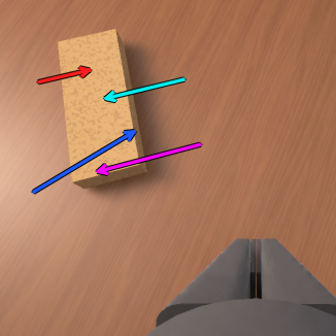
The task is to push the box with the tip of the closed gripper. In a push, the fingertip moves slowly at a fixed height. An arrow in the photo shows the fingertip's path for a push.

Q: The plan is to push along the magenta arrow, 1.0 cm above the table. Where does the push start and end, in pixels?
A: From [199, 144] to [98, 171]

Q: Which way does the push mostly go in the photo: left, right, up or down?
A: left

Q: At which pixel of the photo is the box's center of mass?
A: [100, 104]

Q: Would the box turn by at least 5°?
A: Yes.
